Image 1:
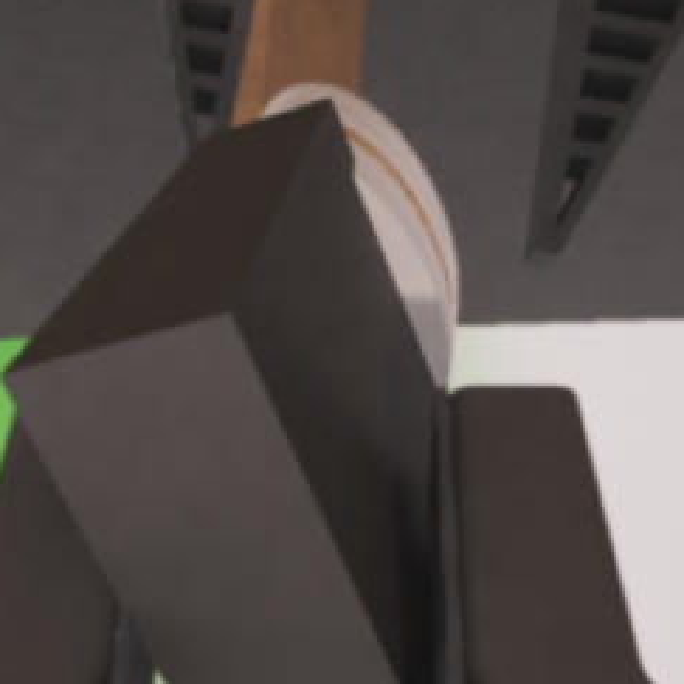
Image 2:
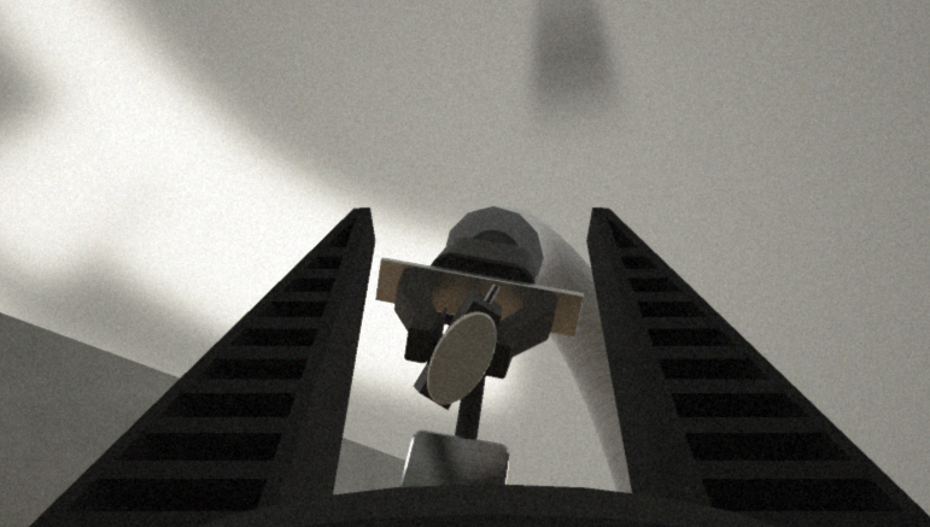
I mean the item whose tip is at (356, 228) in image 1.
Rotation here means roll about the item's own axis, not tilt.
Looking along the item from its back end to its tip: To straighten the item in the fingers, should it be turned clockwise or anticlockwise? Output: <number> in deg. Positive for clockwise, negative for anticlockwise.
20
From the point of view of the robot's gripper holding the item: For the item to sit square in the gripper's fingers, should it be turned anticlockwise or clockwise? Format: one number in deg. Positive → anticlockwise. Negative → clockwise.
-20
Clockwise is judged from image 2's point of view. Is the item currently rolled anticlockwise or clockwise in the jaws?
Clockwise
